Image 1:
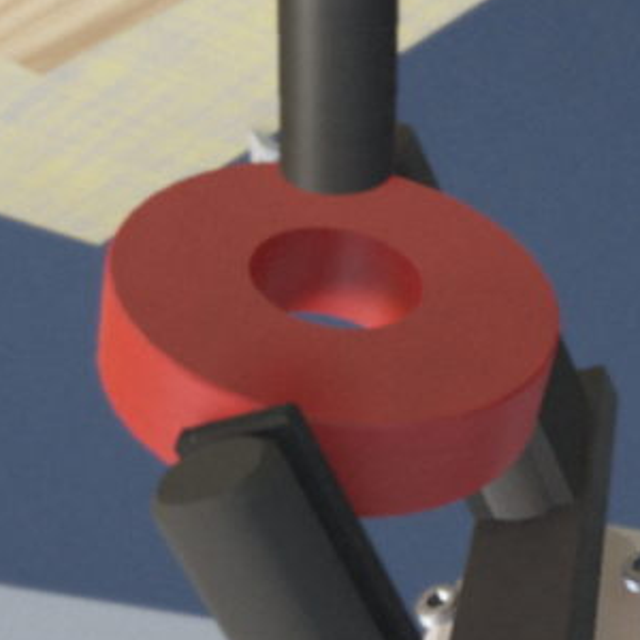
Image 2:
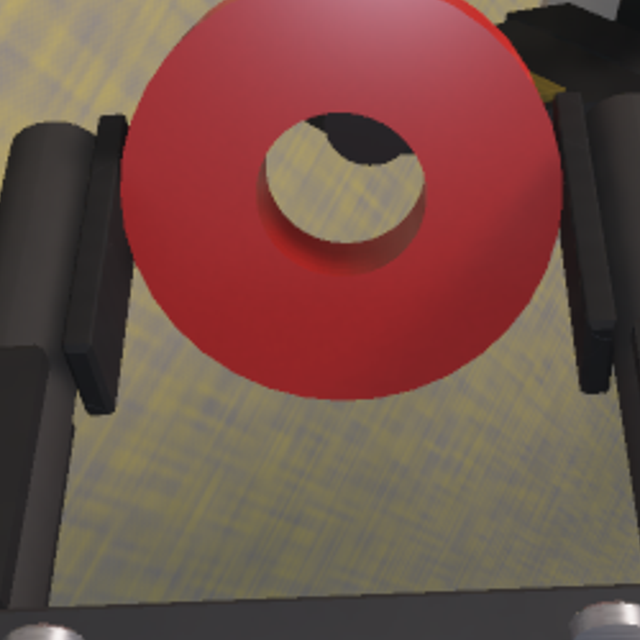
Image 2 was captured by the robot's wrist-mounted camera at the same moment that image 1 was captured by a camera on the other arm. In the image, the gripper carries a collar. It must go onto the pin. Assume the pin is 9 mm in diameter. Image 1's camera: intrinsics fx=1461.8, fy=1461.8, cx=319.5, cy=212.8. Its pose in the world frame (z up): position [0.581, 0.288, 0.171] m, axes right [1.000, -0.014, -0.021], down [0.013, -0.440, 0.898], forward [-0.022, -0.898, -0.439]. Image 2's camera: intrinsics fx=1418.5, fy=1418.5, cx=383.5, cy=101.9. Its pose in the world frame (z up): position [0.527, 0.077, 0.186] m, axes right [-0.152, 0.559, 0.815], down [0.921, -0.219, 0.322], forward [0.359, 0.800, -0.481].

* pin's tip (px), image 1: x=337, y=166
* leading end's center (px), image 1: x=336, y=275
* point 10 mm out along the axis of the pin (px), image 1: x=336, y=273
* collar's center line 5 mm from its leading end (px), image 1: x=327, y=323
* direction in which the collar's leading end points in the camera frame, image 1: [0.14, -0.84, -0.52]
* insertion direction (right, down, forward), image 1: [0.00, -0.86, -0.52]
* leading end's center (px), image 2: x=345, y=167
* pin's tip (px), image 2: x=369, y=124
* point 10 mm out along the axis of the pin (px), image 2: x=365, y=164
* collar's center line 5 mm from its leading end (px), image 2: x=343, y=182
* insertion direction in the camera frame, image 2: [0.03, -0.36, 0.93]
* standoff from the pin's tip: 11.4 mm
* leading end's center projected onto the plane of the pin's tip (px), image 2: x=351, y=121
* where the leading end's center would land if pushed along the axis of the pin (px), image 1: x=337, y=155
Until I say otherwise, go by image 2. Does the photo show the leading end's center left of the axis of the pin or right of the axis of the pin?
left
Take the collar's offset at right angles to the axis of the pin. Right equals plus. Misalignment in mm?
-1.8 mm
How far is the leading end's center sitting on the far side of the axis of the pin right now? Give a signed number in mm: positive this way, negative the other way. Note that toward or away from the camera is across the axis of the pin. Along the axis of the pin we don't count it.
-0.1
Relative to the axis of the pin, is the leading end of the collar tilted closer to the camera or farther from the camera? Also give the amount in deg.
8 deg farther
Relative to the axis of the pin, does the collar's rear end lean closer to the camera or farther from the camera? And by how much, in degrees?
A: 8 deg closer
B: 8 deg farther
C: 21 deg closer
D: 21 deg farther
A
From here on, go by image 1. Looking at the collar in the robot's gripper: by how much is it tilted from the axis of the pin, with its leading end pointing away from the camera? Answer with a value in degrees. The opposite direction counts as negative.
-1
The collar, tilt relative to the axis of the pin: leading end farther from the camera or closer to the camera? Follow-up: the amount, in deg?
1 deg closer
